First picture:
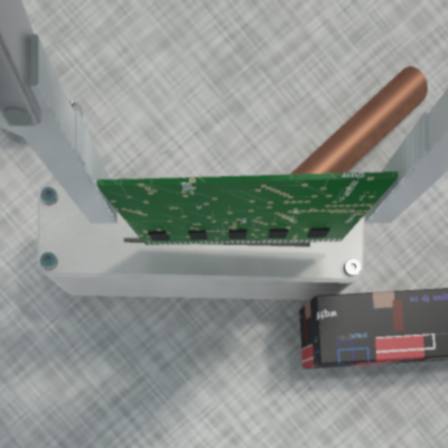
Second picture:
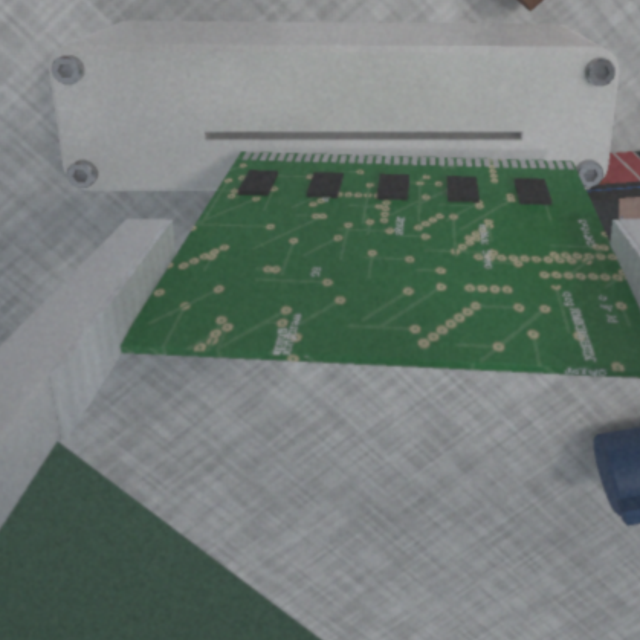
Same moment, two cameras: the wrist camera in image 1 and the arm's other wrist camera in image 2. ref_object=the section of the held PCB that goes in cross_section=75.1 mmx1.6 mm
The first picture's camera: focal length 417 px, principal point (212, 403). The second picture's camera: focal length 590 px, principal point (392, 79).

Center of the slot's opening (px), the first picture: (217, 242)
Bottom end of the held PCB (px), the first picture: (241, 241)
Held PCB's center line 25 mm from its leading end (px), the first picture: (242, 220)
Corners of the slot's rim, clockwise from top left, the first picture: (126, 237), (307, 241), (307, 246), (126, 242)
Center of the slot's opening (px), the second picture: (364, 136)
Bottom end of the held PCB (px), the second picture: (404, 158)
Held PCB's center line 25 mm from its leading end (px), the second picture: (398, 223)
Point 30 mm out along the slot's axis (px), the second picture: (362, 192)
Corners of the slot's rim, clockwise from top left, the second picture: (209, 132), (516, 132), (516, 140), (210, 139)
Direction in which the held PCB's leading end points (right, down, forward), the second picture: [0.06, -0.36, 0.93]
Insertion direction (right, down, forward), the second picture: [-0.03, -0.26, 0.96]
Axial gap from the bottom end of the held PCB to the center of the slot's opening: 8 mm
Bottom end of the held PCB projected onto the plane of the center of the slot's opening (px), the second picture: (402, 145)
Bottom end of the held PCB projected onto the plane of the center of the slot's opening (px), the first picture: (239, 248)
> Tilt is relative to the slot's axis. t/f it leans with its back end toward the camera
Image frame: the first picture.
true
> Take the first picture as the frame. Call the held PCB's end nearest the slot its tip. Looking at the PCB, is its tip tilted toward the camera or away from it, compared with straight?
away
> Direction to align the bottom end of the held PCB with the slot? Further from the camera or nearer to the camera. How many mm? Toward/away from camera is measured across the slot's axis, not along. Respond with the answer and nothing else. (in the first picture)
1 mm further
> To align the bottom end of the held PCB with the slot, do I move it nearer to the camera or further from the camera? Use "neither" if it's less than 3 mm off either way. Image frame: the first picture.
neither
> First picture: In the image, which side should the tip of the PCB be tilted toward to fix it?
Left
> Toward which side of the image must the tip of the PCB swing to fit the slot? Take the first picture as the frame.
Left
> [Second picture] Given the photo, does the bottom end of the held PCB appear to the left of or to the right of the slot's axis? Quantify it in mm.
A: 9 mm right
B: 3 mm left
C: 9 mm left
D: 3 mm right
A
